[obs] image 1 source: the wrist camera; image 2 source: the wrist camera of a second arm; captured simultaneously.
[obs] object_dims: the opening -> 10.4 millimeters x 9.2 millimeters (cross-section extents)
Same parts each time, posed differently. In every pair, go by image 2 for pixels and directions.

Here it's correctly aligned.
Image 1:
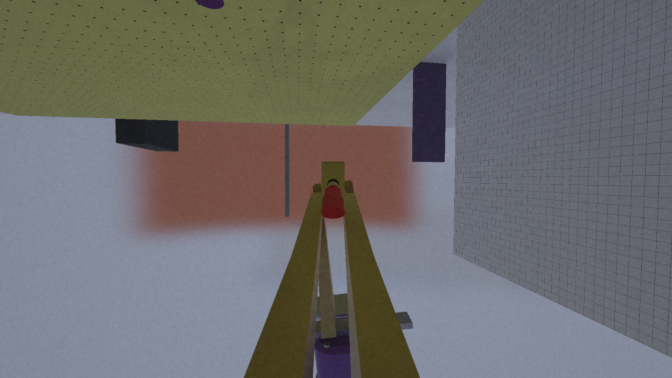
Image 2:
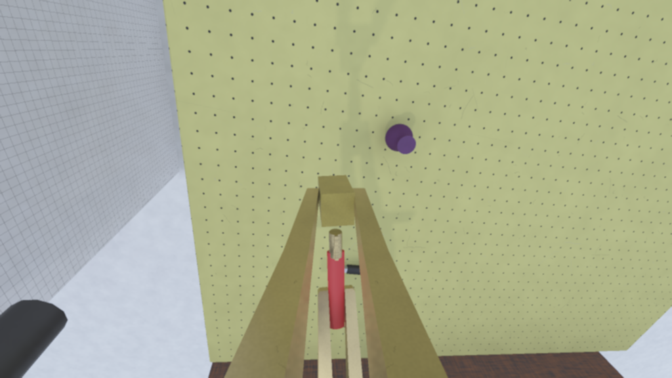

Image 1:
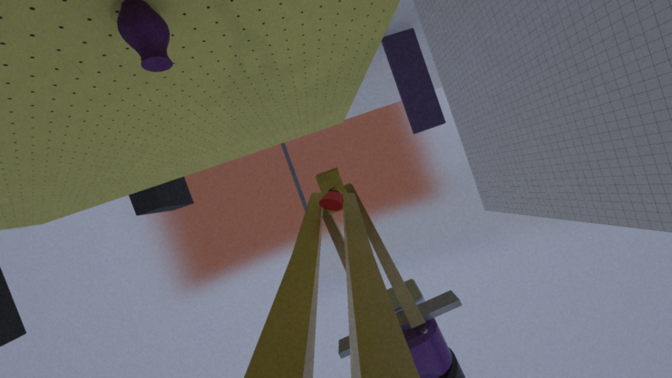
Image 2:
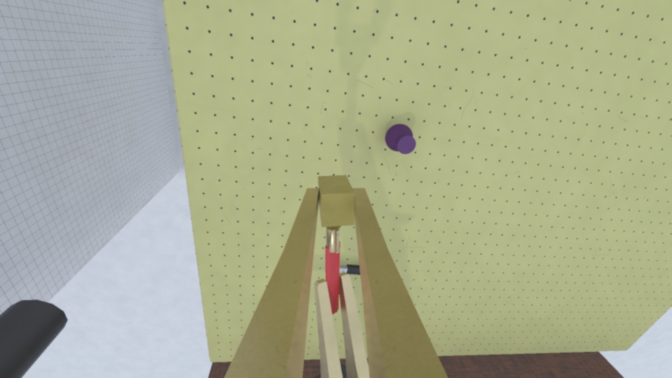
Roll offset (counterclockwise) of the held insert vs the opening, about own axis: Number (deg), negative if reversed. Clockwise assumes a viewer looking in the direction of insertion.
-30

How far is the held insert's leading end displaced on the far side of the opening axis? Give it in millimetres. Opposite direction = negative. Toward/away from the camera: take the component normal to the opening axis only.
0.8

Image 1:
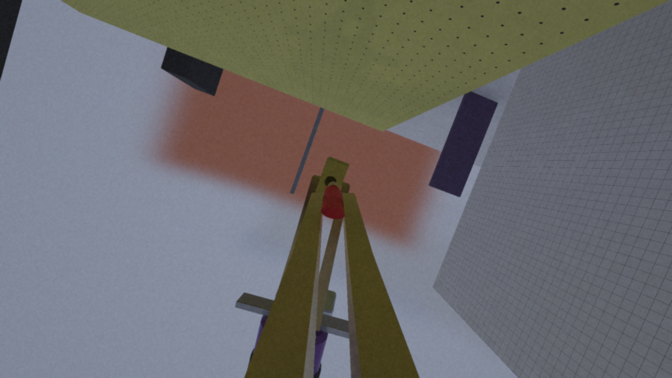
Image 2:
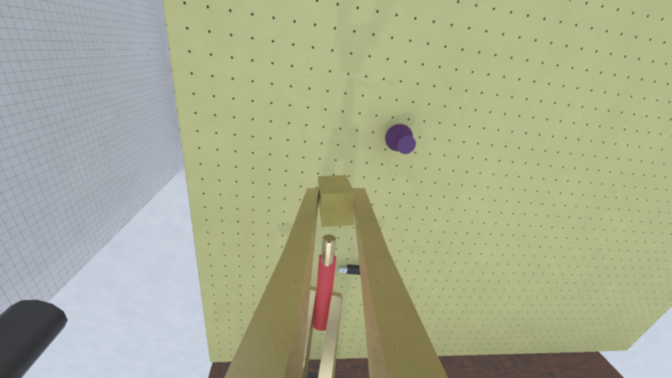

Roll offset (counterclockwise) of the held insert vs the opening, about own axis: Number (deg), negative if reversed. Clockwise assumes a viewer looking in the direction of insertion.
7

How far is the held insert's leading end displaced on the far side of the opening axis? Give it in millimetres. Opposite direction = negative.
-0.4
